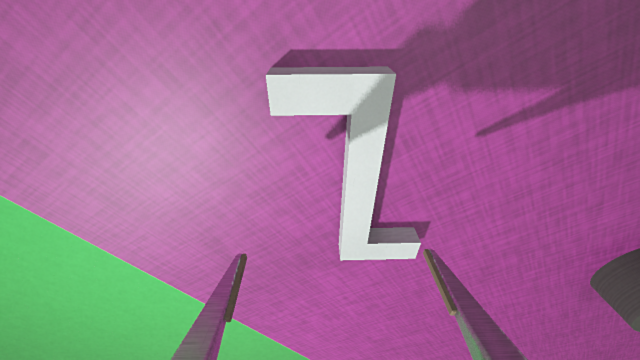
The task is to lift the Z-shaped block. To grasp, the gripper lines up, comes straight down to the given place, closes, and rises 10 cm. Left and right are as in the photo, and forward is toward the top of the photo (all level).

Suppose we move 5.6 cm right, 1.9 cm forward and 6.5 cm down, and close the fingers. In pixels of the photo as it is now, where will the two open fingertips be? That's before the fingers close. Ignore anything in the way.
[339, 162] and [472, 160]

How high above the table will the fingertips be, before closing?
0.8 cm

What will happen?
It's held firmly, and lifts cleanly.

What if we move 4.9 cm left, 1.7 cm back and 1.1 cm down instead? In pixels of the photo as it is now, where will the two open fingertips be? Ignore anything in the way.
[175, 259] and [332, 255]

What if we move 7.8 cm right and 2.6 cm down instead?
[377, 218] and [527, 215]

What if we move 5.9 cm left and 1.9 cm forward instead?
[121, 234] and [316, 229]

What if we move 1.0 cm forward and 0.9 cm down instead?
[247, 230] and [422, 226]

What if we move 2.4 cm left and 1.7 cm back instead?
[211, 274] and [376, 270]

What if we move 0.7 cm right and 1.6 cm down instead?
[263, 233] and [424, 229]
